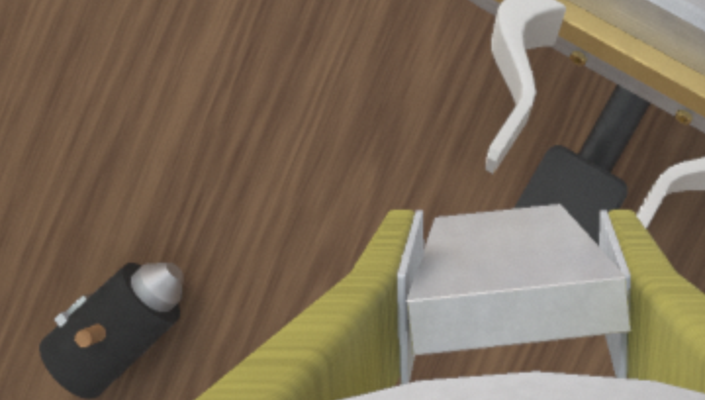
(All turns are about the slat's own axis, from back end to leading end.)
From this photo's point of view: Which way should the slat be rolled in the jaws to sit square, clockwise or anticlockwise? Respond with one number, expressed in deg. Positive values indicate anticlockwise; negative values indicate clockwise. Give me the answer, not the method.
-6

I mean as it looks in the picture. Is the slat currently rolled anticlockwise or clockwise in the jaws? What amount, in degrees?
anticlockwise, 6°

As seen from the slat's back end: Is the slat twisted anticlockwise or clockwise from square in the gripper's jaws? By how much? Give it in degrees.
anticlockwise, 6°
